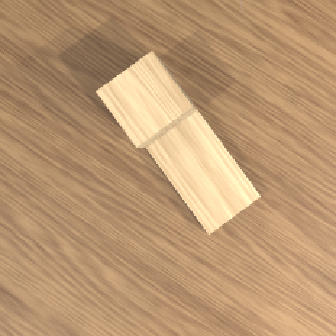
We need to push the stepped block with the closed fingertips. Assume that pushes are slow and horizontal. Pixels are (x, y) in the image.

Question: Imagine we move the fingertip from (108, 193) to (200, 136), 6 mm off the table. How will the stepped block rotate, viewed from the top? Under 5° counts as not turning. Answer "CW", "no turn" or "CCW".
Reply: CCW
